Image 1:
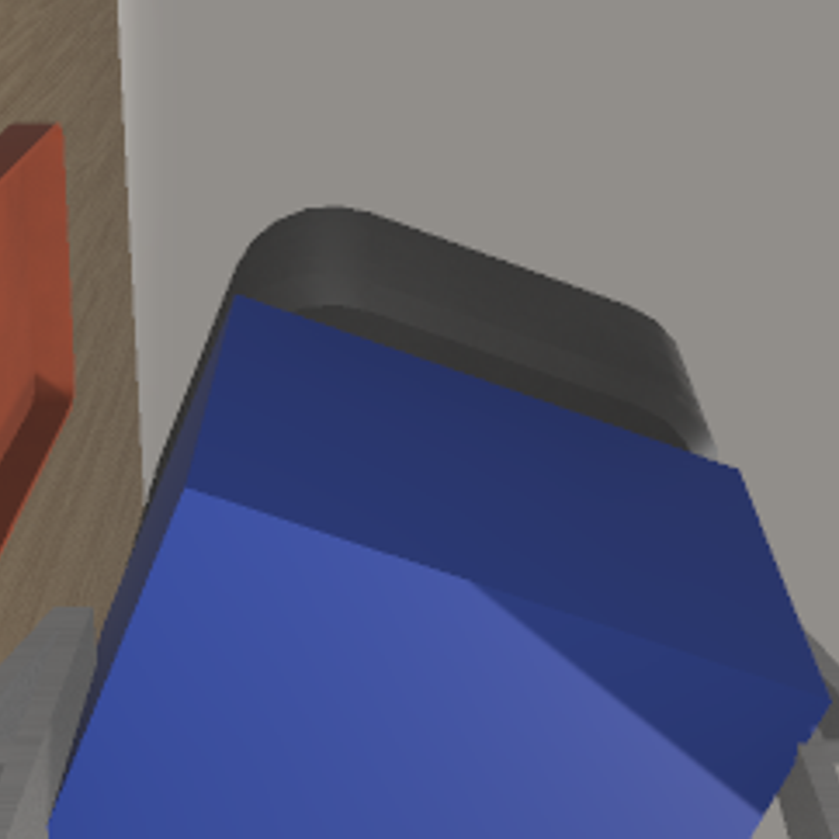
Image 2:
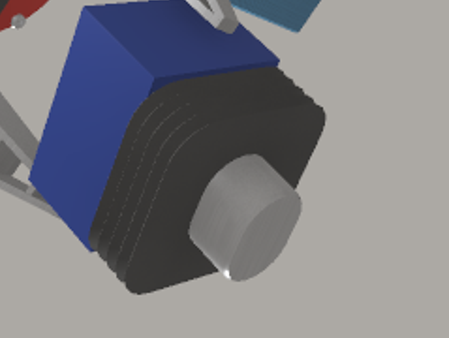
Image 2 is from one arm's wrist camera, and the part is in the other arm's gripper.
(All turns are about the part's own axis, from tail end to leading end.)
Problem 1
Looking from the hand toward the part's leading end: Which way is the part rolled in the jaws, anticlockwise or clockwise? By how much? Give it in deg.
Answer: clockwise, 22 degrees

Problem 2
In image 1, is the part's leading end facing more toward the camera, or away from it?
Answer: away

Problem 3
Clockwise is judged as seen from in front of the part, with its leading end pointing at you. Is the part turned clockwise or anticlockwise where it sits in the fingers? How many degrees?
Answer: anticlockwise, 22 degrees

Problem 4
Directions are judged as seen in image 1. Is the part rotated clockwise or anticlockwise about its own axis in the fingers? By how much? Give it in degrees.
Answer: clockwise, 22 degrees
